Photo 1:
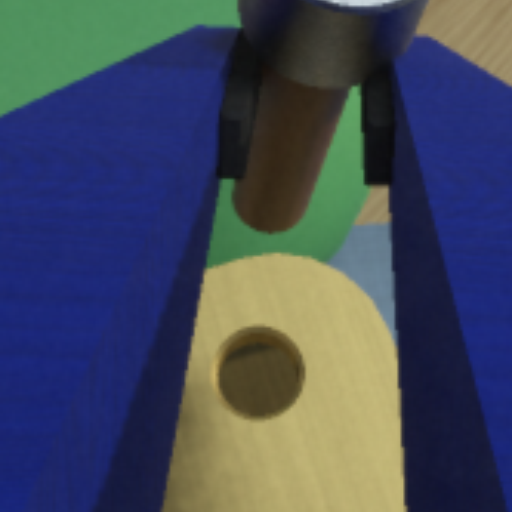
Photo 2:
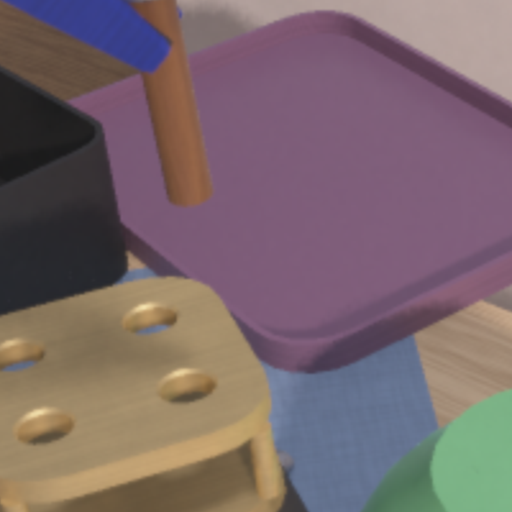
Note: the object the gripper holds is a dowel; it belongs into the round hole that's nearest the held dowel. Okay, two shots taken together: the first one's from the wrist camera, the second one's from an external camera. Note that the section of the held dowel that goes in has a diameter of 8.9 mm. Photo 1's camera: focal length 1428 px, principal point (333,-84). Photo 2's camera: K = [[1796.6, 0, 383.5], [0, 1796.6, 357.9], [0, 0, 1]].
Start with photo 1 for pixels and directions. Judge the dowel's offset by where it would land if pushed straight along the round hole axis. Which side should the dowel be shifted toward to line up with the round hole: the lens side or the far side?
the lens side
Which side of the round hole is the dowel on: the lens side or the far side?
the far side
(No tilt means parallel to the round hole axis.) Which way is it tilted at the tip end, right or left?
left
